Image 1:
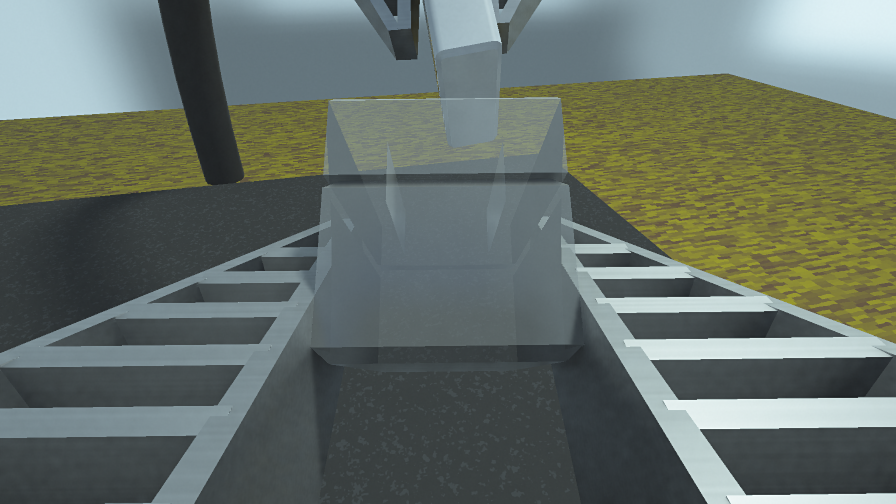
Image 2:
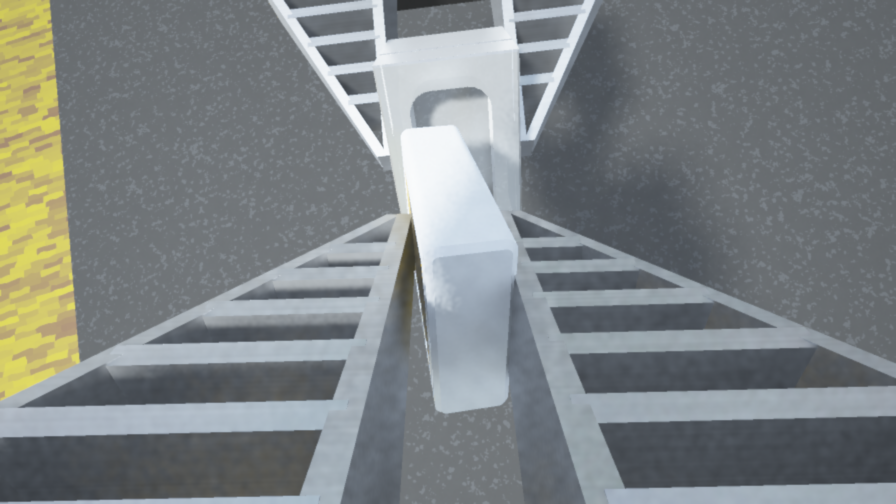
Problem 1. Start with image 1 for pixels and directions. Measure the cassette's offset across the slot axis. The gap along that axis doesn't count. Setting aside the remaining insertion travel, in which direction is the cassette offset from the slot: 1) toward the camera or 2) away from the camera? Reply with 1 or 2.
1
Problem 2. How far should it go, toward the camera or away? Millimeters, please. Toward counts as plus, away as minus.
-0.6 mm
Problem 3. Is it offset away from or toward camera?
Toward
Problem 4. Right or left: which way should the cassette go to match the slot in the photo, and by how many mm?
Left, 4.5 mm
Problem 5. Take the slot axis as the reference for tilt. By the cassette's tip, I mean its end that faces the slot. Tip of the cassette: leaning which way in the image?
Right
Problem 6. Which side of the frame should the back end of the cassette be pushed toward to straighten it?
Right
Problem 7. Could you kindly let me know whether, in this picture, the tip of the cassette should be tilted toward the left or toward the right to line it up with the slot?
The tip should be tilted toward the left.
